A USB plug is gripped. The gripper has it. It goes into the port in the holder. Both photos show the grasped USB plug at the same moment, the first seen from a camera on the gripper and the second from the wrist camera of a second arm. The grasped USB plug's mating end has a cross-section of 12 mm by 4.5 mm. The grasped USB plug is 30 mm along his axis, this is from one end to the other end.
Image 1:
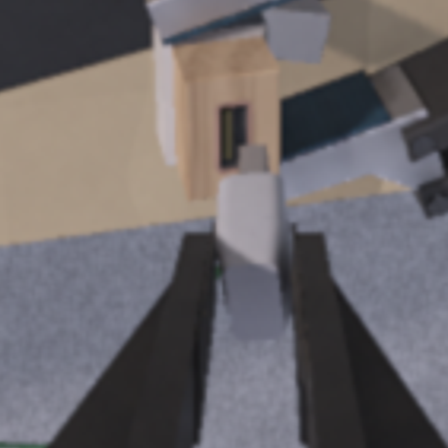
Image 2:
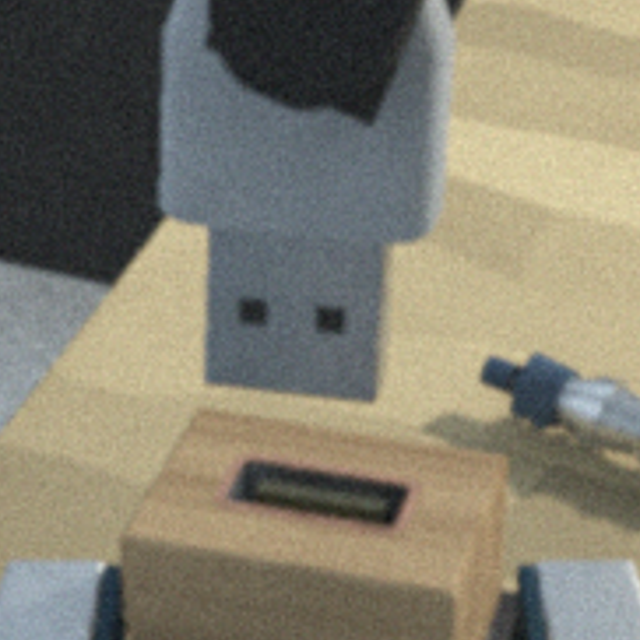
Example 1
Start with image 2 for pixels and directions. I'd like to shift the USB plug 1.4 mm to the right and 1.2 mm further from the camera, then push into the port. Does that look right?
Not yet. Tilt the USB plug's back end 4° to the left and 14° nearer to the camera, pivoting on its tip. Twist it 6° clockwise, as seen from its back end. Then make that move, and slide it straight in.
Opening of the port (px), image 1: [234, 137]
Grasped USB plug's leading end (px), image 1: [256, 174]
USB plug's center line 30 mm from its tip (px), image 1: [254, 301]
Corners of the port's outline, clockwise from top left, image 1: [218, 107], [248, 103], [248, 166], [219, 170]
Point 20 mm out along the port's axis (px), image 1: [261, 205]
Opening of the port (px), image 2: [318, 493]
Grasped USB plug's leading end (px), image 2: [294, 384]
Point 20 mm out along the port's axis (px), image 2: [312, 253]
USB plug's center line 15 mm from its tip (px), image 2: [304, 172]
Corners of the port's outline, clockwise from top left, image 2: [245, 458], [412, 486], [394, 529], [223, 500]
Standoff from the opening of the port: 10.3 mm
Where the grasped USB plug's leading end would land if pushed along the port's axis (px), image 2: [298, 503]
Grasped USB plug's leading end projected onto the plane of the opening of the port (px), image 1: [242, 141]
